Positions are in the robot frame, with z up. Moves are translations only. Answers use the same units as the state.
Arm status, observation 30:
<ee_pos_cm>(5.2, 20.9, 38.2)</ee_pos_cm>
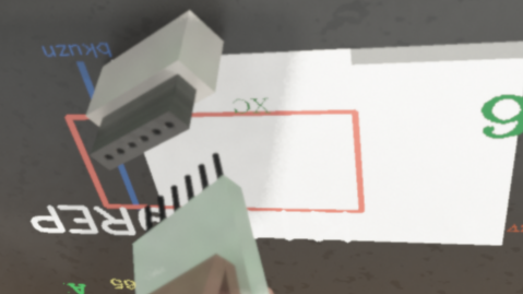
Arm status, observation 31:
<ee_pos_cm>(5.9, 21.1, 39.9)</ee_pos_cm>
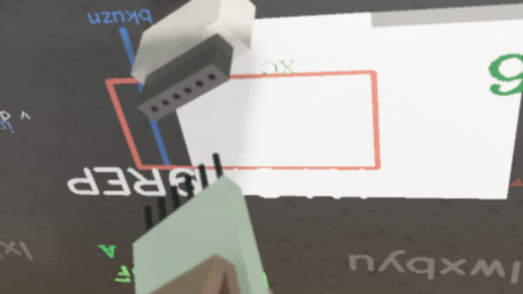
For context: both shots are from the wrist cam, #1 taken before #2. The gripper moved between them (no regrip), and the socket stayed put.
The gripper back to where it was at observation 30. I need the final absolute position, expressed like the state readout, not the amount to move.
(5.2, 20.9, 38.2)
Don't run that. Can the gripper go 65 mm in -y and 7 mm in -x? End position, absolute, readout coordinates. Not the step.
(5.2, 14.6, 39.9)
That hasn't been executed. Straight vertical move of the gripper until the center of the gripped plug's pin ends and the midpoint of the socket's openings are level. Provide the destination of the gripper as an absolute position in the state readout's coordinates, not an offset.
(5.9, 21.1, 37.3)
